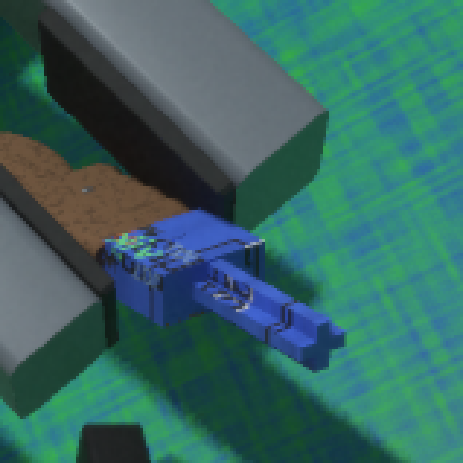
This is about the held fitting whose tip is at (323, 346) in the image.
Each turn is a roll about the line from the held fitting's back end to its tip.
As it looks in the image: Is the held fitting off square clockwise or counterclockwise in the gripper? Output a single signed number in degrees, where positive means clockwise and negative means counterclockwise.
25
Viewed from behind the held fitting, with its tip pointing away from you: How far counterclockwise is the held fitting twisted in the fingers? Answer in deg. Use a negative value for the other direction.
25
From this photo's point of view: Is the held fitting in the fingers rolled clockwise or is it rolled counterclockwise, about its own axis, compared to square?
clockwise
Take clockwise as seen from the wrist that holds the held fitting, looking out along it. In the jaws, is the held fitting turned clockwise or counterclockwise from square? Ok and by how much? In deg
25 deg counterclockwise
